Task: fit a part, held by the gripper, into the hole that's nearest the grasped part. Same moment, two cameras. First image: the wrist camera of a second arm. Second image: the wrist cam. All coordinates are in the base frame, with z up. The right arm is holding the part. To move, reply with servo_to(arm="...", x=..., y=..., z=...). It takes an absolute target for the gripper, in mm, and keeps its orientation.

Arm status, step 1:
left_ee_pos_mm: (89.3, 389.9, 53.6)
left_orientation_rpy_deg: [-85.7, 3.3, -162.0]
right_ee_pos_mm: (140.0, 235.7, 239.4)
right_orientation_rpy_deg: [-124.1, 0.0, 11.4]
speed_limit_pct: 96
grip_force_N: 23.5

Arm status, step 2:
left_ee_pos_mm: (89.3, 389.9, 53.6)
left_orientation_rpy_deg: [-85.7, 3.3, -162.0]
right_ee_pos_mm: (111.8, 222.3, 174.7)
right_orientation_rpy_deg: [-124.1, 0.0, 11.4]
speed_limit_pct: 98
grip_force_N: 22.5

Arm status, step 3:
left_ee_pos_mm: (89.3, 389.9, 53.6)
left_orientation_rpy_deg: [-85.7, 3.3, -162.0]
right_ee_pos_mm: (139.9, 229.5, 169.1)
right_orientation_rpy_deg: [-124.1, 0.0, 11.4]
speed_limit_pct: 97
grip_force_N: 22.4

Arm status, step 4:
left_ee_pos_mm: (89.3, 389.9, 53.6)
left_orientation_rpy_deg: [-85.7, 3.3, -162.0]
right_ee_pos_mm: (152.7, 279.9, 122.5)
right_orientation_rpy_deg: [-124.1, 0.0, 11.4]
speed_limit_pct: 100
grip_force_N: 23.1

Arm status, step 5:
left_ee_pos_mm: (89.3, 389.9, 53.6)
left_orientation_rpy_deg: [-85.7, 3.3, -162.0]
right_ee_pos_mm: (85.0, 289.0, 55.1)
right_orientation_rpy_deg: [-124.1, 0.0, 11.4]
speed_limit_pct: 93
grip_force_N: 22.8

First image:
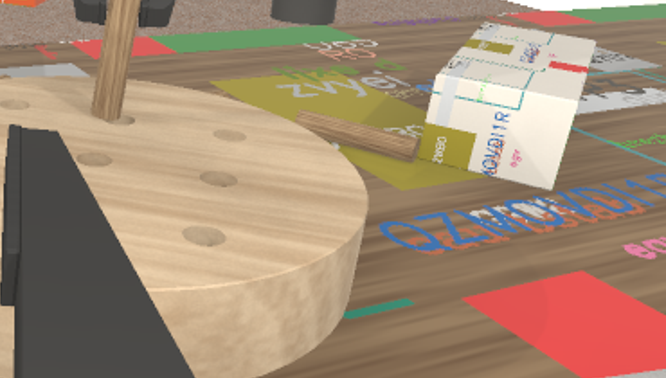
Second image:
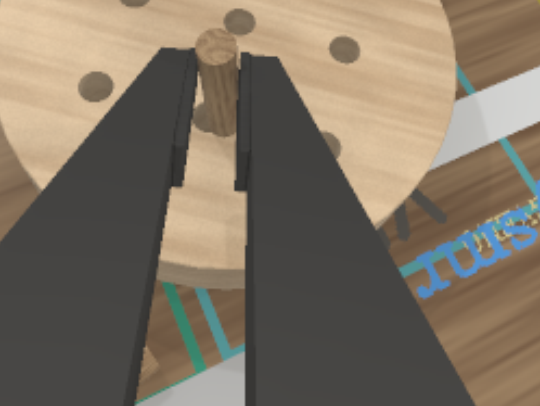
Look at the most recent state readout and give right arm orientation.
[-124.1, 0.0, 11.4]

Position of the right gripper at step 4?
(152.7, 279.9, 122.5)
